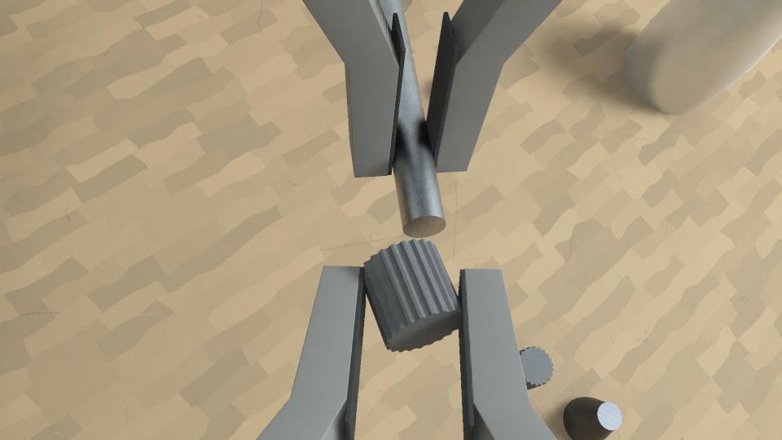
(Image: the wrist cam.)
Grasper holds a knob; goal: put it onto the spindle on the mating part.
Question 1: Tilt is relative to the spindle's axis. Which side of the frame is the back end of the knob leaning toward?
Right

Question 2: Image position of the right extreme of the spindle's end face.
(446, 223)

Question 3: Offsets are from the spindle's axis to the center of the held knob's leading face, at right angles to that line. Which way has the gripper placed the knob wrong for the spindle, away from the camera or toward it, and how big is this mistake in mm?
Away from the camera, 2.2 mm.

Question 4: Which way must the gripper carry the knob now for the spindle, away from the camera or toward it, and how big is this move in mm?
Toward the camera, 2.2 mm.

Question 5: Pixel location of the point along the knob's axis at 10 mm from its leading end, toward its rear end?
(416, 307)

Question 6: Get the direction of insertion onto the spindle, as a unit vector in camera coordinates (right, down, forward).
[-0.13, -0.86, 0.50]

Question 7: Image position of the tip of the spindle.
(424, 227)

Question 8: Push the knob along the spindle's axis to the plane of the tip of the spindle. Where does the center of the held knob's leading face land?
(394, 237)

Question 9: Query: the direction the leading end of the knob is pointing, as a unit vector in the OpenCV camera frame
[-0.34, -0.81, 0.48]

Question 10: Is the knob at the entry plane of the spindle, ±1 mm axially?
no

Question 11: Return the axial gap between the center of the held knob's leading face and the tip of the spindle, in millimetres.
5.3

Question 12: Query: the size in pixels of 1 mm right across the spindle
5.2

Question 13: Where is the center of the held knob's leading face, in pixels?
(397, 261)
